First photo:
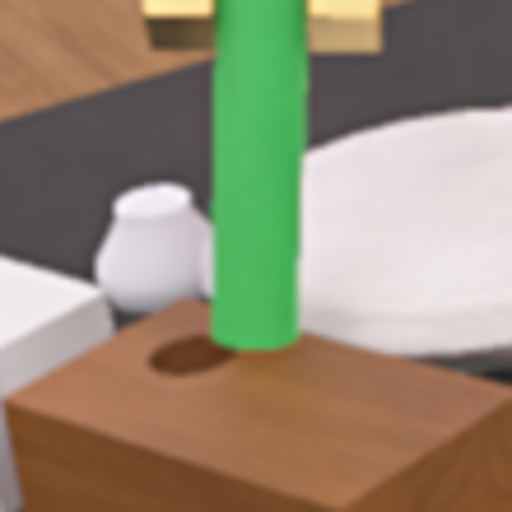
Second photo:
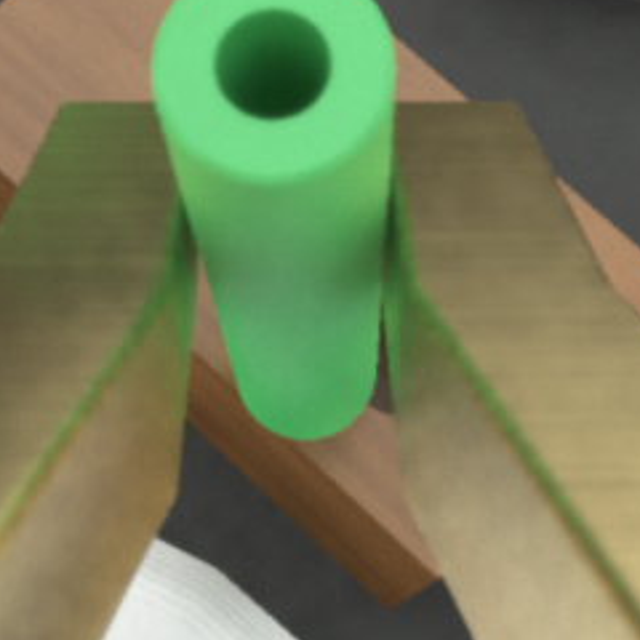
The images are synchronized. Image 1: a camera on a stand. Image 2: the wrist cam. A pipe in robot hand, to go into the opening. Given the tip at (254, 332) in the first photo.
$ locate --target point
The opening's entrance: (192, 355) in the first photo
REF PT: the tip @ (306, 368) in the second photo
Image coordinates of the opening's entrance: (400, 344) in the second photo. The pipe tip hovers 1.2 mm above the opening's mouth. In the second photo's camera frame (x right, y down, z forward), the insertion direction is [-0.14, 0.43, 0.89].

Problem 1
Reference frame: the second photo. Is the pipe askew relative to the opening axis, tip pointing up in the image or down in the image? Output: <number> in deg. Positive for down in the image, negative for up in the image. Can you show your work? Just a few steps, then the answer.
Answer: Tip at (306, 368)
50 mm back along its center line: (289, 218)
If it were straight, that would be at (421, 188)
The difference has a component of 32.8 px down in the image
At about 14.96 px/mm, that's 32.8 / 14.96 = 2.2 mm
Its top leans asin(2.2 / 50) = 3° that way, so its tip points up in the image
Answer: -3
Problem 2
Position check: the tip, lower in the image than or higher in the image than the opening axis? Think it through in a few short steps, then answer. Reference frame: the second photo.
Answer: Tip at (306, 368), opening at (400, 344)
Gap along the axis ≈ 1.2 mm
Pushed straight in, it lands at (304, 371)
Its miss has a component of 29.8 px down in the image
Scale that way ≈ 11.24 px/mm
Offset = 29.8 / 11.24 = 2.7 mm
Answer: Lower
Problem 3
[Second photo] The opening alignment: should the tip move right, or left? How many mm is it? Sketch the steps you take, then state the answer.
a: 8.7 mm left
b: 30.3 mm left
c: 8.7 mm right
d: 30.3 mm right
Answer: Tip at (306, 368), opening at (400, 344)
Gap along the axis ≈ 1.2 mm
Pushed straight in, it lands at (304, 371)
Its miss has a component of 97.4 px left
Scale that way ≈ 11.14 px/mm
Offset = 97.4 / 11.14 = 8.7 mm
Answer: c
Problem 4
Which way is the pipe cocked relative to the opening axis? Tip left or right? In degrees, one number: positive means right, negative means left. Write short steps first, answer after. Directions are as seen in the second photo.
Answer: Tip at (306, 368)
50 mm back along its center line: (289, 218)
If it were straight, that would be at (421, 188)
The difference has a component of 130.0 px left
At about 15.36 px/mm, that's 130.0 / 15.36 = 8.5 mm
Its top leans asin(8.5 / 50) = 10° that way, so its tip points right
Answer: 10
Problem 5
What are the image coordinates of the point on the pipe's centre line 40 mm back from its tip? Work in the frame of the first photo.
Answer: (261, 57)
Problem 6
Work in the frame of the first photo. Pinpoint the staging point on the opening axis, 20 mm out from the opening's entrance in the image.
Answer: (169, 223)
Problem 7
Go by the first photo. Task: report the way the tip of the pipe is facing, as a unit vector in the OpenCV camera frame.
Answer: [-0.02, 0.94, 0.35]
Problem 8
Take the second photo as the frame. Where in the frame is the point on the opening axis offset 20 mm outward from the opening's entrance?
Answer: (448, 284)
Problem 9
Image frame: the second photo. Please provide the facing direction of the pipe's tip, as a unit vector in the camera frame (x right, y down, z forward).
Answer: [0.03, 0.40, 0.92]
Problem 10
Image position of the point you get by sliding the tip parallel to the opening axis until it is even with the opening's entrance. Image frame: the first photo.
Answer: (256, 339)
